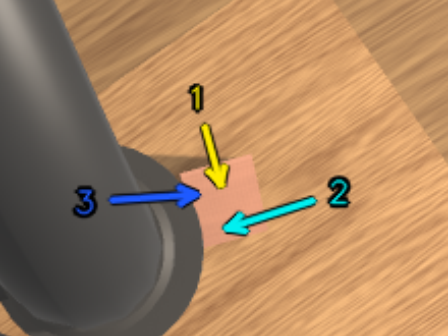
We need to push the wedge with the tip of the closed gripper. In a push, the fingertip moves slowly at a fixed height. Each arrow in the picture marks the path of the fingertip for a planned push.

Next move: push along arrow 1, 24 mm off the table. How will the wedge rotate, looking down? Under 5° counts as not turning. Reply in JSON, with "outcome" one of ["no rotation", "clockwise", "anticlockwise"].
{"outcome": "no rotation"}

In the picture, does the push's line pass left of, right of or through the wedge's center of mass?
Through it

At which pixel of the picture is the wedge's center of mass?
(221, 192)

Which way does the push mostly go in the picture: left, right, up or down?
down

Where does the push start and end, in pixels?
From (204, 126) to (220, 184)
